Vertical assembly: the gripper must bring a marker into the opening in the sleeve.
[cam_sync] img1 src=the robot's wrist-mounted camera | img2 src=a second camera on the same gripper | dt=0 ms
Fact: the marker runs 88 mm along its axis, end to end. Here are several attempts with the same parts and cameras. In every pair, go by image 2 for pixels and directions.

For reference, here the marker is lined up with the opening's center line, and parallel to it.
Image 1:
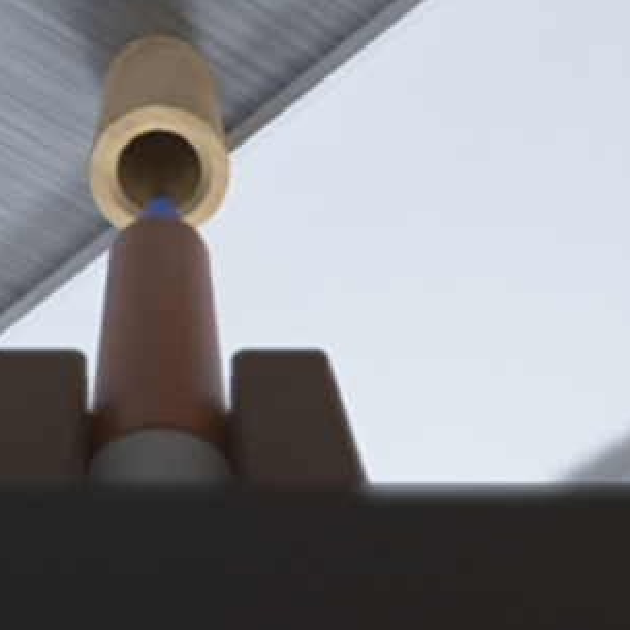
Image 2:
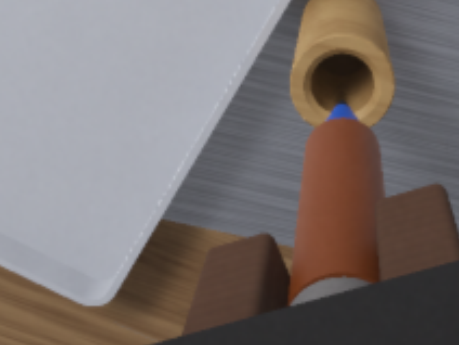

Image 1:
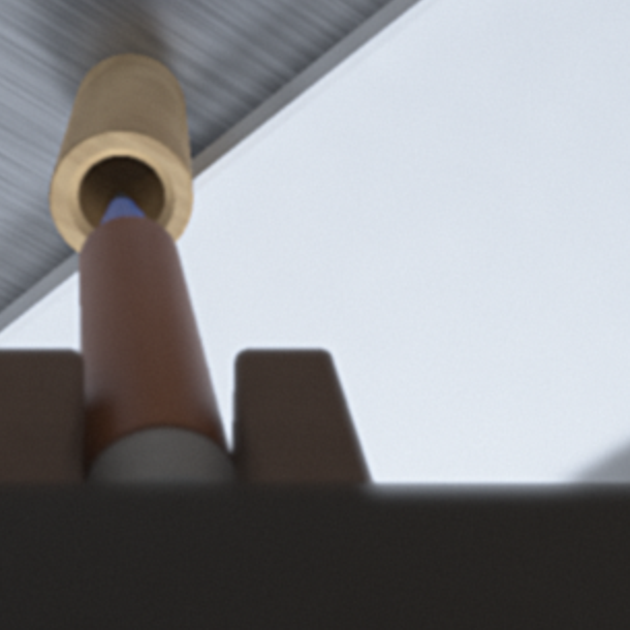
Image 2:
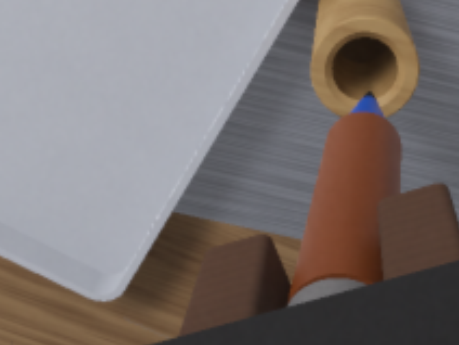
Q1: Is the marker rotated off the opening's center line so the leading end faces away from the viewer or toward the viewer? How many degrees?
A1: 1 deg toward
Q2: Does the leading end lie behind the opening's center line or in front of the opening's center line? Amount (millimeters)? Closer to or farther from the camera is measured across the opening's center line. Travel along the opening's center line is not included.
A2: 3.1 mm behind
